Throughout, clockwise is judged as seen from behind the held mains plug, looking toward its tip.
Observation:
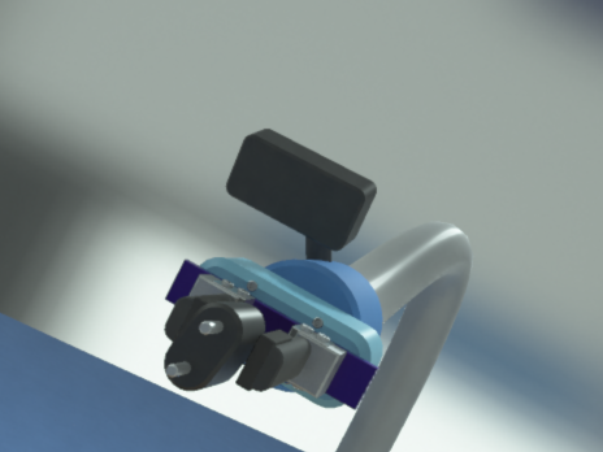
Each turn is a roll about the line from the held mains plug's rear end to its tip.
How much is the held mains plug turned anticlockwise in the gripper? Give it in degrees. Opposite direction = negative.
10
